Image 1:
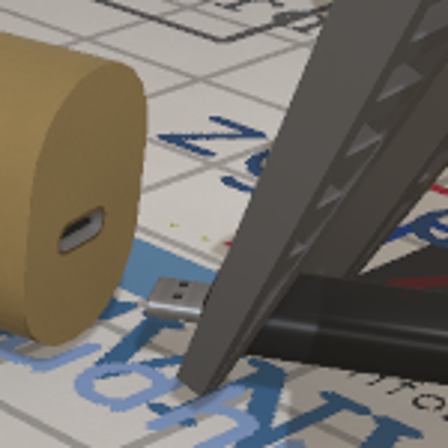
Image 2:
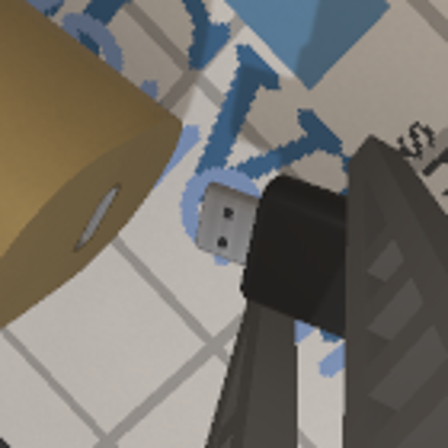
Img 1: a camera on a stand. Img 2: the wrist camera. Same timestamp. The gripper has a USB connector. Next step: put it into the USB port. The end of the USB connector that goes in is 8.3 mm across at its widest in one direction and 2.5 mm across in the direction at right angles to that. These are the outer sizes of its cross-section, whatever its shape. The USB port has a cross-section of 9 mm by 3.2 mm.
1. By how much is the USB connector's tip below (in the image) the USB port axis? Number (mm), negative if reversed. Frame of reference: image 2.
-8
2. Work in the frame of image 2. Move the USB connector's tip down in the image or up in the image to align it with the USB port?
down
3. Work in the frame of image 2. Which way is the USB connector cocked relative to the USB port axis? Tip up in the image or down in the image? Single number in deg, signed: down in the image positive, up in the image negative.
+16
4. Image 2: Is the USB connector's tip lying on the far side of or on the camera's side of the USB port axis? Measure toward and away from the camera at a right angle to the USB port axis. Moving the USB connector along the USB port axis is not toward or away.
far side
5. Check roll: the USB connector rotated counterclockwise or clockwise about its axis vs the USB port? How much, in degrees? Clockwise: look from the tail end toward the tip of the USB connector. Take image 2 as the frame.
1° clockwise
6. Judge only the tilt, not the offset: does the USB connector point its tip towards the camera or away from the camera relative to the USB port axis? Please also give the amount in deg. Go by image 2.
12° away
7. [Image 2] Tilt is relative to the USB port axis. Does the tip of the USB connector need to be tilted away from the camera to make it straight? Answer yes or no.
no
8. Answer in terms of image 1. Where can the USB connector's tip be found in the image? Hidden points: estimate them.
[152, 295]
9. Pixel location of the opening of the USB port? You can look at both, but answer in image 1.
[81, 230]
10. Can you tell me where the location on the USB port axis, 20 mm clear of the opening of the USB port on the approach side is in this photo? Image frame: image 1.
[228, 276]
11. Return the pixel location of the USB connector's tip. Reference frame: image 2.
[203, 214]
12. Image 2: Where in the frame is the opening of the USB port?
[96, 218]
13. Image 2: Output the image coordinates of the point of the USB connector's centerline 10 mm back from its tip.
[284, 245]
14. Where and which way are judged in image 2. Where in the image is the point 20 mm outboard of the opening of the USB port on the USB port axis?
[241, 334]
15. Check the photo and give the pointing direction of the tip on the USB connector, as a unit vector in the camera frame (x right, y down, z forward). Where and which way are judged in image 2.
[-0.91, -0.32, 0.27]
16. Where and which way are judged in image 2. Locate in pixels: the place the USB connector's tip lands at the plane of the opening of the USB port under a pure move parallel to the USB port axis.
[146, 169]
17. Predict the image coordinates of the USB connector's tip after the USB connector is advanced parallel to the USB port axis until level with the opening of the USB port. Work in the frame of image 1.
[94, 277]
